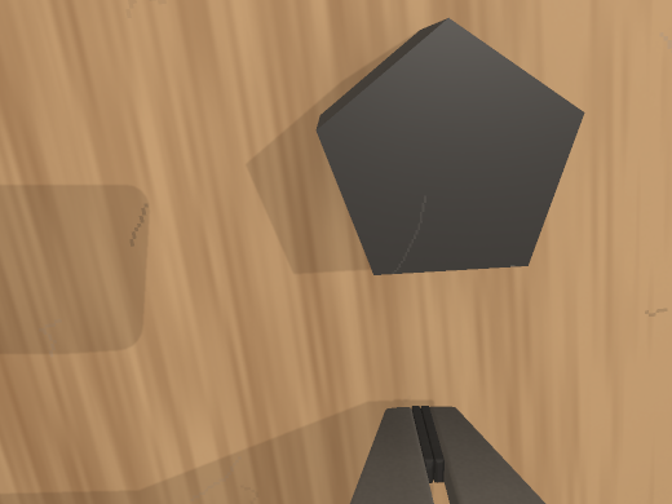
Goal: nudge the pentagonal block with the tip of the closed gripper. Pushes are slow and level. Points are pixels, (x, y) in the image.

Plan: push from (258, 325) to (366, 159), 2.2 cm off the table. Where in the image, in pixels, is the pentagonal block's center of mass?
(434, 151)

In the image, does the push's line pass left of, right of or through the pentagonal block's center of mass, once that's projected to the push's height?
Left of it

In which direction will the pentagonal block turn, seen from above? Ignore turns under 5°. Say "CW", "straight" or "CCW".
CW
